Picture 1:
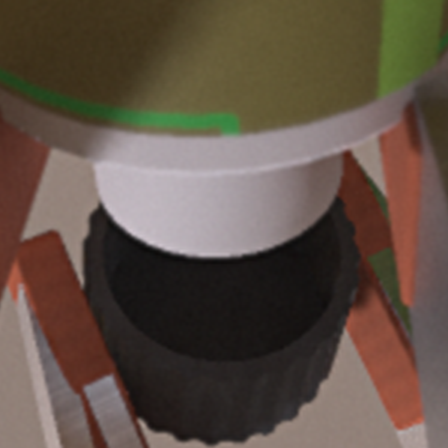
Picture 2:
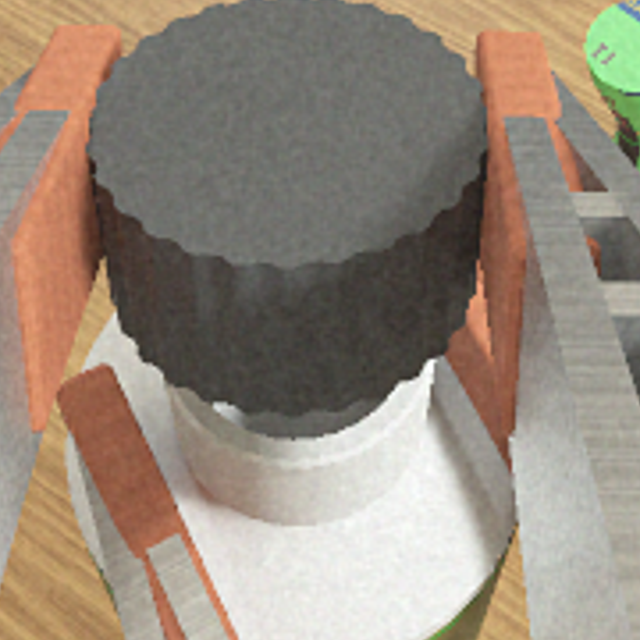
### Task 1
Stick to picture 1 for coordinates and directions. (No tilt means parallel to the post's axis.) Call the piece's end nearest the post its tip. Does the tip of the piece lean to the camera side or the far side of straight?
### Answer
It leans to the camera side, by 13°.
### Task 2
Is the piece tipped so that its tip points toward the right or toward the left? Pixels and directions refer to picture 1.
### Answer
Its tip points toward the right.
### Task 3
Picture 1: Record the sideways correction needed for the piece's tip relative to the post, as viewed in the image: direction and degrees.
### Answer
Left, 5°
